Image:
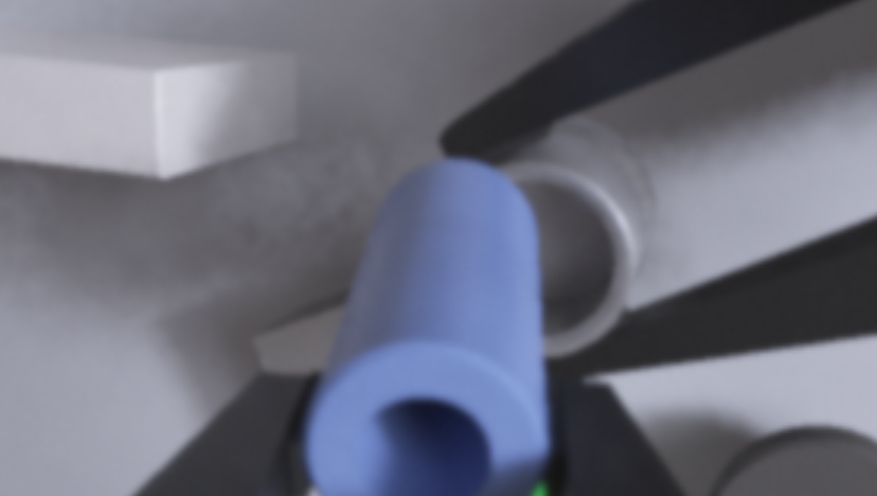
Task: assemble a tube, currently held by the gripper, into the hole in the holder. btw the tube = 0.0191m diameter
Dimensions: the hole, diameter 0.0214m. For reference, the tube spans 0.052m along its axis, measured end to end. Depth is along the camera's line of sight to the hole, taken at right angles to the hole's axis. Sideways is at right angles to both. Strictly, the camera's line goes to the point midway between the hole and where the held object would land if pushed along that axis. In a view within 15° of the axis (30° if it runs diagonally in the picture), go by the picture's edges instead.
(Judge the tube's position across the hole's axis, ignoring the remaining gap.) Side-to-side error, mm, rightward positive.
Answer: -9.8 mm
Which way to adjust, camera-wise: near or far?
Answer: Far.
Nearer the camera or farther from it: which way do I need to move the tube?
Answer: Farther from it.
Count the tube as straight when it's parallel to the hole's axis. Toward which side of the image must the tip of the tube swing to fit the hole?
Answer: Right
